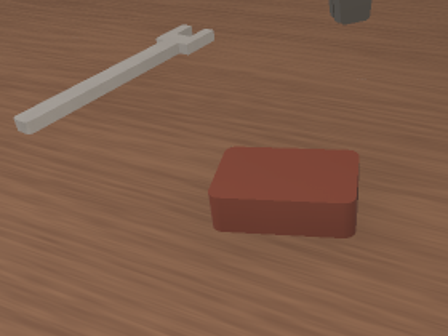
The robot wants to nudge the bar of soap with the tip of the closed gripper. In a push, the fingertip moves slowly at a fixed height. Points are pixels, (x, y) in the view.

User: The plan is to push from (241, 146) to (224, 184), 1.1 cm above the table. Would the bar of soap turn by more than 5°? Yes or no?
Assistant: Yes
